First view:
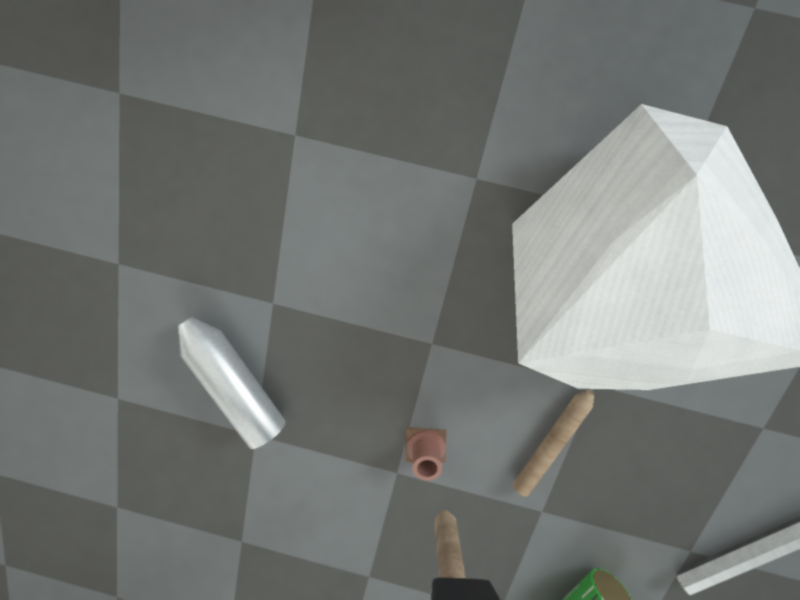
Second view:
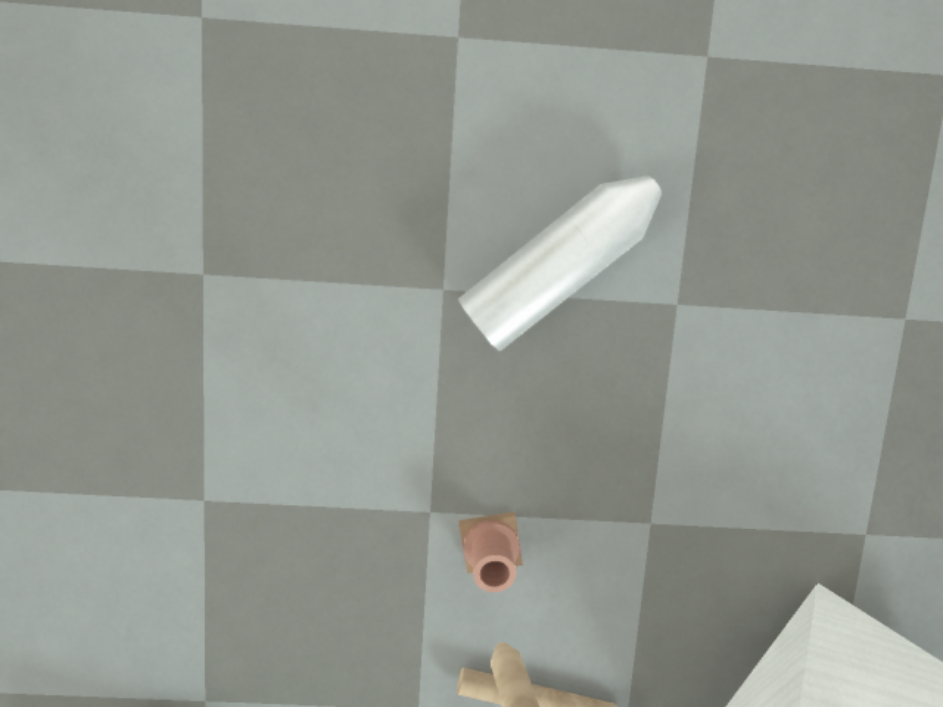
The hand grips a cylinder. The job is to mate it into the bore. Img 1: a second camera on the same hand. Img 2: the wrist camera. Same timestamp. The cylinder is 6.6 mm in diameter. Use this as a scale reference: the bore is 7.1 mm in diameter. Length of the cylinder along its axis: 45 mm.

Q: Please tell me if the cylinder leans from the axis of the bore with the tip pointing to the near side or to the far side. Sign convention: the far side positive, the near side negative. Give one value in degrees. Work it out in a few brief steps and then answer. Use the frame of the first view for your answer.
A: If it were straight, the cylinder would be seen about 44° from end-on
It's seen about 36° from end-on
Its rear end leans 44 - 36 = 8° to the near side, so its tip points to the far side
So: 8
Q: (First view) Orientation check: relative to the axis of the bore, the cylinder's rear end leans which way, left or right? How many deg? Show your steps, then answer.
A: Tip at (444, 513)
20 mm back along its center line: (450, 561)
If it were straight, that would be at (449, 570)
The difference has a component of 1.8 px right
At about 3.77 px/mm, that's 1.8 / 3.77 = 0.5 mm
Its rear end leans asin(0.5 / 20) = 1° that way, so its tip points left
So: 1° right
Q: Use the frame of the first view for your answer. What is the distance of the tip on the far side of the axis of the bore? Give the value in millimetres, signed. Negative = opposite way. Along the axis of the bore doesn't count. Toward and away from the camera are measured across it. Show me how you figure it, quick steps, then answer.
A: The first view: tip at (444, 513), bore at (427, 468)
The second view: tip at (501, 648), bore at (494, 573)
Let g be the gap along the axis, d the offset away from the first view's camera, and s the offset to the right in the first view
s ≈ 4.4 mm
In the first view it looks 13.3 mm out along the axis: 0.63 g + 0.78 d - 0.02 s = 13.3
In the second view it looks -0.5 mm across the axis (right is positive): -0.99 d + 0.11 s = -0.5
Solving: g = 20.0 mm, d = 1.0 mm
So: 1.0
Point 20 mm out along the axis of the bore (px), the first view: (429, 512)
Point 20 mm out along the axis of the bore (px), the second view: (501, 630)
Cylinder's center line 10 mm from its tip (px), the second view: (513, 682)
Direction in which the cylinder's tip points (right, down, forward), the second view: [-0.18, -0.28, 0.94]
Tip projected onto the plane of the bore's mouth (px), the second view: (494, 590)
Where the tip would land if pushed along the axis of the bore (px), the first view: (440, 470)
